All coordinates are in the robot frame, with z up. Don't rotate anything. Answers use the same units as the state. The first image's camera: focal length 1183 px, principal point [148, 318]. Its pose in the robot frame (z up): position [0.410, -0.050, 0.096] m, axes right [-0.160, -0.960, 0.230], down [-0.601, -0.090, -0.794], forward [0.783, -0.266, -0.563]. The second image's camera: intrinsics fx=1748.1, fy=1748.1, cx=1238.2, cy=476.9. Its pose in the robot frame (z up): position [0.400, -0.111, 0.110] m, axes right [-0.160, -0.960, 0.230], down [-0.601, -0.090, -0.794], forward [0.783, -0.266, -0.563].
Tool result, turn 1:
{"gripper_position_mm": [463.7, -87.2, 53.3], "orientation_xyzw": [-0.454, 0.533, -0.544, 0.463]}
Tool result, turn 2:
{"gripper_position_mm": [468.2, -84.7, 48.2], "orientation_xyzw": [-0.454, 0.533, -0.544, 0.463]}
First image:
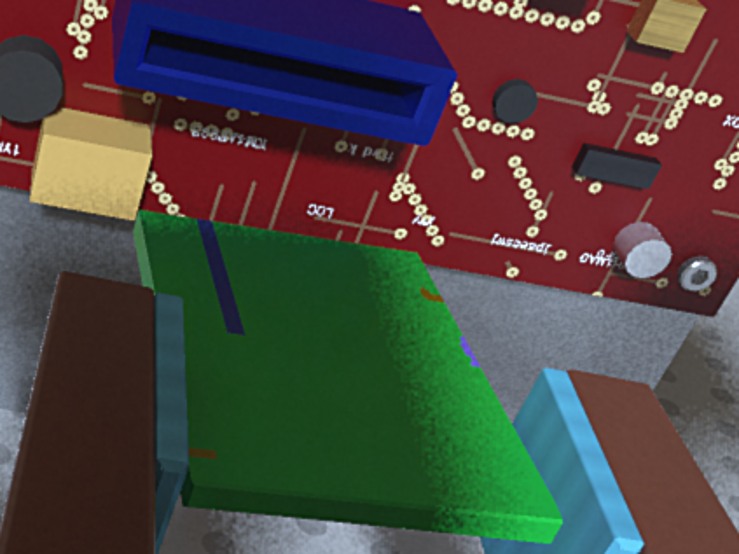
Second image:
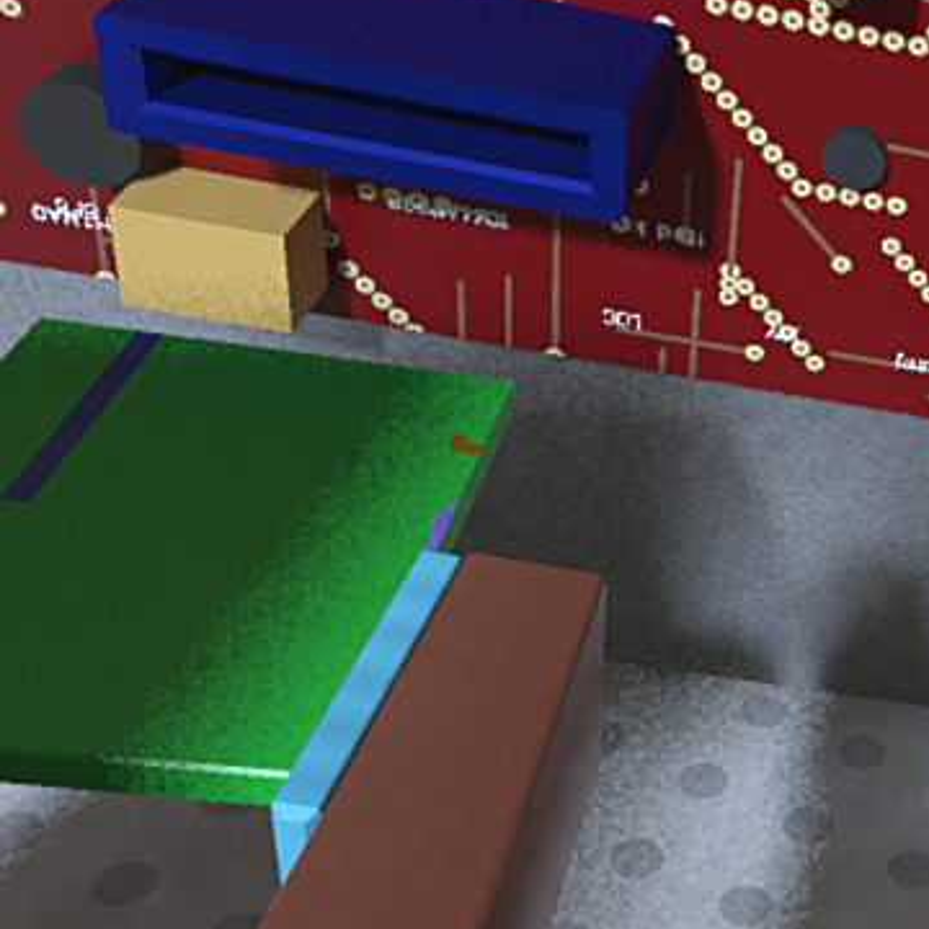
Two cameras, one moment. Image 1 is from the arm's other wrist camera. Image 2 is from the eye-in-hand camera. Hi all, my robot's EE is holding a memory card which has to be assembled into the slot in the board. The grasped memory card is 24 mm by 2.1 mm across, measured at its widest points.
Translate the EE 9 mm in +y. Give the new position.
[468.2, -75.7, 48.2]
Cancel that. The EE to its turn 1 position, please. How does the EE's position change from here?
[-4.5, -2.5, 5.1]
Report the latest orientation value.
[-0.454, 0.533, -0.544, 0.463]
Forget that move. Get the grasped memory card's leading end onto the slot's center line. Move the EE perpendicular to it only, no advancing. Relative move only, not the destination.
[0.0, 0.0, 8.5]
